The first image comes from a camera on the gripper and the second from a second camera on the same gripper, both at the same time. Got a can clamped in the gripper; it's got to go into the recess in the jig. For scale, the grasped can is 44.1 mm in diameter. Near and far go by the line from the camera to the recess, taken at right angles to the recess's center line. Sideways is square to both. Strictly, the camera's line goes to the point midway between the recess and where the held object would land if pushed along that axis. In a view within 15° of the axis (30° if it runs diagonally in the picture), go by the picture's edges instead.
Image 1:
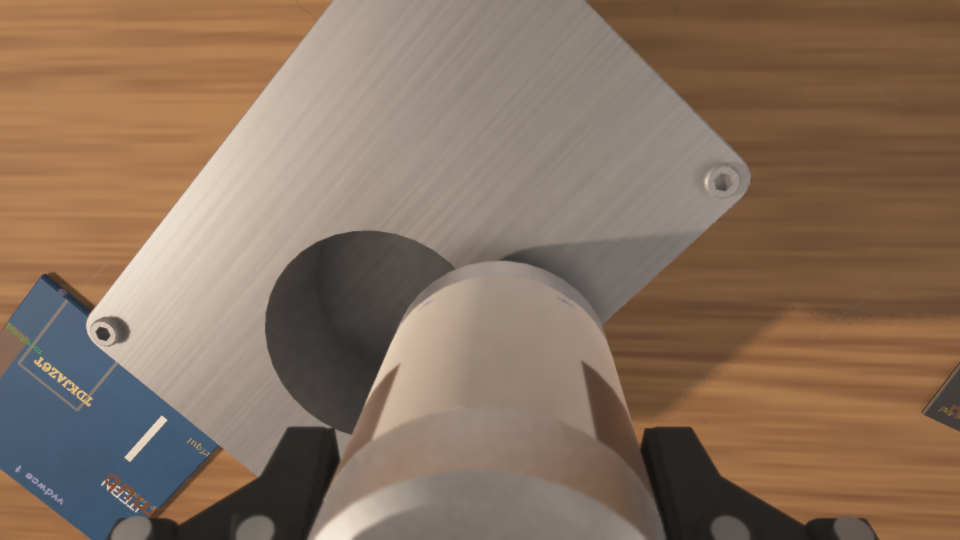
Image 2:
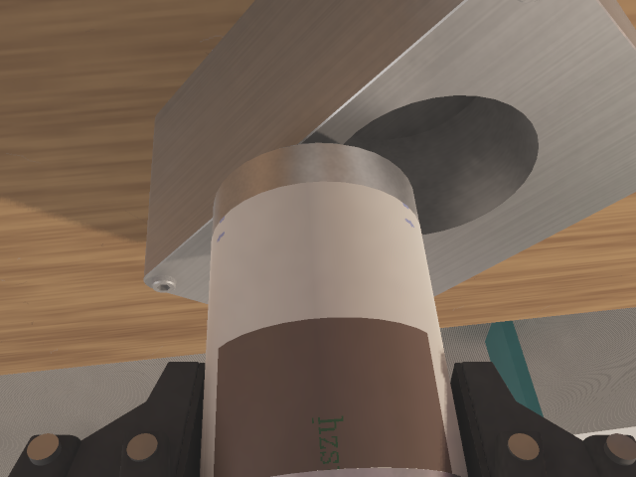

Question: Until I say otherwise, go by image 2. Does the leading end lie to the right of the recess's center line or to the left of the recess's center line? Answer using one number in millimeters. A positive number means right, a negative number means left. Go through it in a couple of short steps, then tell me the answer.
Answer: Leading end at [313, 204], recess at [430, 176]
Gap along the axis ≈ 5.8 mm
Pushed straight in, it lands at [311, 184]
Its miss has a component of 118.1 px left
Scale that way ≈ 4.36 px/mm
Offset = 118.1 / 4.36 = 27.1 mm
So: -27.1

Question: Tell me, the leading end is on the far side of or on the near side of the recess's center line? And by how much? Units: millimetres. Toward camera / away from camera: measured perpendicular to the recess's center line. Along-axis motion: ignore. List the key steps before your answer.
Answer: Image 2: leading end at [313, 204], recess at [430, 176]
Image 1: leading end at [500, 360], recess at [374, 340]
Let g be the gap along the axis, d the offset away from image 2's camera, and s the offset to the right in image 2
s ≈ -27.1 mm
In image 2 it looks -1.2 mm out along the axis: 0.8 g + 0.6 d + 0.08 s = -1.2
In image 1 it looks -9.4 mm out along the axis: 0.46 g - 0.66 d + 0.6 s = -9.4
Solving: g = 5.9 mm, d = -6.3 mm
So: 6.3 mm to the near side

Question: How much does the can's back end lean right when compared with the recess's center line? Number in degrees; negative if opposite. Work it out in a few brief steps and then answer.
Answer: Leading end at [313, 204]
50 mm back along its center line: [329, 432]
If it were straight, that would be at [343, 431]
The difference has a component of 13.1 px left
At about 5.65 px/mm, that's 13.1 / 5.65 = 2.3 mm
Its back end leans asin(2.3 / 50) = 3° that way, so its leading end points right
So: -3

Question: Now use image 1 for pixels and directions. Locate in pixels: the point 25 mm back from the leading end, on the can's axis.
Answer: [496, 421]

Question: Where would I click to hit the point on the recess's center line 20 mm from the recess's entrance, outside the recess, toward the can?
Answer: [350, 381]

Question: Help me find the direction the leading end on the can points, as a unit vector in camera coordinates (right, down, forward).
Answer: [0.06, -0.30, 0.95]

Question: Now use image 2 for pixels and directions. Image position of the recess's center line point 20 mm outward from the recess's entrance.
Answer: [450, 248]

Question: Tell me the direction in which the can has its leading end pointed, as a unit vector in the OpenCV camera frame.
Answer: [-0.06, -0.83, 0.55]

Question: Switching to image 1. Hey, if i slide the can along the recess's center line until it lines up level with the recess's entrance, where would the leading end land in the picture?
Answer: [502, 348]

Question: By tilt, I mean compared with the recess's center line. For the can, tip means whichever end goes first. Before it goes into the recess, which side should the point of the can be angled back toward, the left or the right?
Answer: It should be angled back toward the right.

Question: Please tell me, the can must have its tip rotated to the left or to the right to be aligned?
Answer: To the right.
